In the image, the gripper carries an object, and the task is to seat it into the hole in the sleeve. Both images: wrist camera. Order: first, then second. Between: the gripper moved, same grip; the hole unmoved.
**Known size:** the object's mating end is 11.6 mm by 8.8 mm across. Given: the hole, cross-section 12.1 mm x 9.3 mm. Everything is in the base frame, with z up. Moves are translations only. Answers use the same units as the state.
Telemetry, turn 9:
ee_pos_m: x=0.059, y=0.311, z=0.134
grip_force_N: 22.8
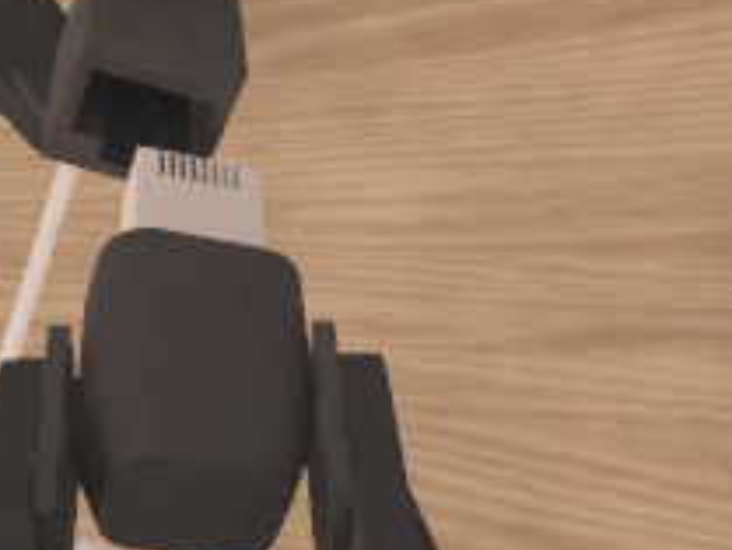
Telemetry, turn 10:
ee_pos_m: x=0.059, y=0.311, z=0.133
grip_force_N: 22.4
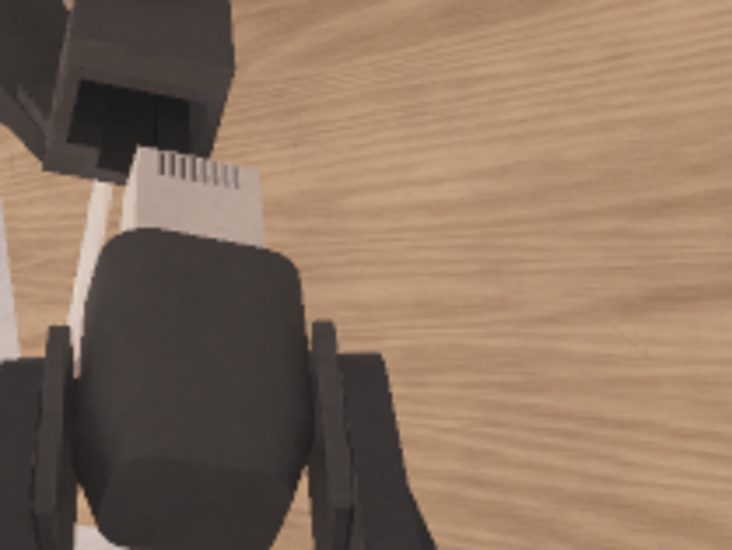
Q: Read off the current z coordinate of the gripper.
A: 0.133 m
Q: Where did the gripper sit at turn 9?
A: x=0.059, y=0.311, z=0.134
